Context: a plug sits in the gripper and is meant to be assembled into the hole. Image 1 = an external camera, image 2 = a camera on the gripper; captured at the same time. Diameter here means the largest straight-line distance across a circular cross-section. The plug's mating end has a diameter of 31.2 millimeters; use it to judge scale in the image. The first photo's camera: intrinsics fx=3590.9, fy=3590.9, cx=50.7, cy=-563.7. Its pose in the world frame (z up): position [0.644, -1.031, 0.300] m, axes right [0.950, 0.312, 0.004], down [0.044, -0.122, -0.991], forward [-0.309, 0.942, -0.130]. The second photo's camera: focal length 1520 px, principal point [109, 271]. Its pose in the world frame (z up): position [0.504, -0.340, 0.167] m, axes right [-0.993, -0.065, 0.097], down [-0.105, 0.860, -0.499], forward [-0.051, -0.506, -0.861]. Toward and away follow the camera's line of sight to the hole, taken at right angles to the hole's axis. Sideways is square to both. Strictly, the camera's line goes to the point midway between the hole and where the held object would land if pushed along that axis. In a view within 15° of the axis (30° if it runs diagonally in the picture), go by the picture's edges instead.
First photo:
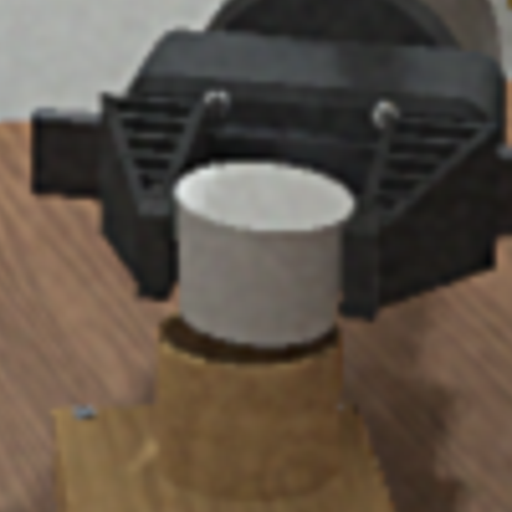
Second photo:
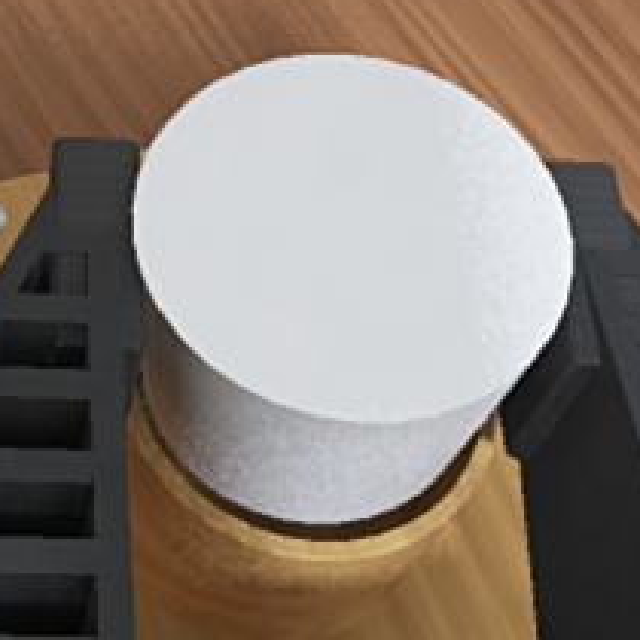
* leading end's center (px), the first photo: [256, 312]
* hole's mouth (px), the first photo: [249, 332]
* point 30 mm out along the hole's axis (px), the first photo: [250, 178]
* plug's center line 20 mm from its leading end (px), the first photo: [263, 211]
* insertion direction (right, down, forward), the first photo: [0.00, 0.99, 0.13]
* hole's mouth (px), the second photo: [310, 374]
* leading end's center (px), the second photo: [307, 368]
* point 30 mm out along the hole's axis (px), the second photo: [396, 194]
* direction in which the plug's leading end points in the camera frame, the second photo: [-0.04, 0.53, 0.85]
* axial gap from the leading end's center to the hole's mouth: 4 mm
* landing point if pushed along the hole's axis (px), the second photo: [298, 386]
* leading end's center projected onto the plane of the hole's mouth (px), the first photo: [256, 330]
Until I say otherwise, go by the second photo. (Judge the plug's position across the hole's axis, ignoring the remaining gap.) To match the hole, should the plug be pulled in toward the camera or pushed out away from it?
Pushed out
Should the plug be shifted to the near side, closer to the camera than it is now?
No
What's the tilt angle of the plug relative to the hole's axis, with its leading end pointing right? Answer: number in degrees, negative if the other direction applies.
4
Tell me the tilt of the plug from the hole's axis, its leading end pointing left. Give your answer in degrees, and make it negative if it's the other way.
-4
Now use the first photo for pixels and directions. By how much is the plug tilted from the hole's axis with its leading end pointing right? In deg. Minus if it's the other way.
-3
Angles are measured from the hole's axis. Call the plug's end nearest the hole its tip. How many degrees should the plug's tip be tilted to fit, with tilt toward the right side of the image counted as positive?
3°
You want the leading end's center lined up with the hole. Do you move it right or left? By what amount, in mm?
left, 1 mm
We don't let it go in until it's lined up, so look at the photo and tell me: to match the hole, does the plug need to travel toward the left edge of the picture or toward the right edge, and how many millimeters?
Toward the left edge, 1 mm
